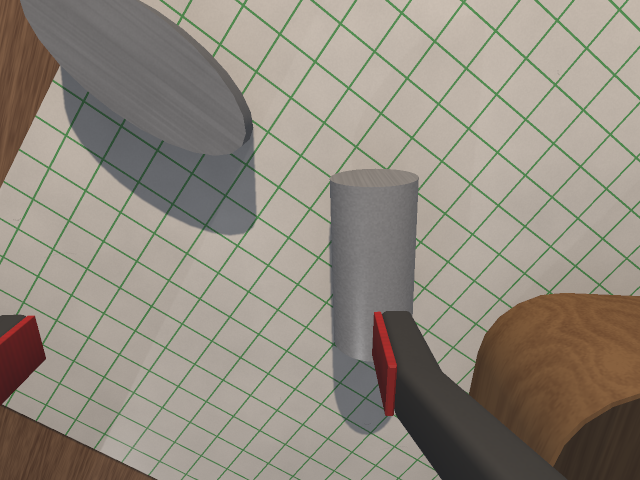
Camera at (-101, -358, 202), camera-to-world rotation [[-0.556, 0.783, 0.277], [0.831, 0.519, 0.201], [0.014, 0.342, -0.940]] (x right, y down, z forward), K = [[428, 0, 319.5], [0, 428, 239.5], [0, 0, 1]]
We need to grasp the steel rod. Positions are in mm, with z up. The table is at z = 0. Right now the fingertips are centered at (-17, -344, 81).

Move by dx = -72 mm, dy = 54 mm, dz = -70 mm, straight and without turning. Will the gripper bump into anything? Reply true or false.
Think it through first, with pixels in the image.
Path of the gripper's tip: (207, 335) to (422, 193)
Height above the table: 81 mm to 11 mm
Nothing is in the way.
Answer: false

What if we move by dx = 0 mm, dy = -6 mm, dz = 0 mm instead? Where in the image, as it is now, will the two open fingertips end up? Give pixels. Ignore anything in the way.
(23, 327) and (357, 324)

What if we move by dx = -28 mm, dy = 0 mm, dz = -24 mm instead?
(110, 244) and (409, 242)

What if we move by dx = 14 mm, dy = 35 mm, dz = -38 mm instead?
(158, 350) and (405, 347)
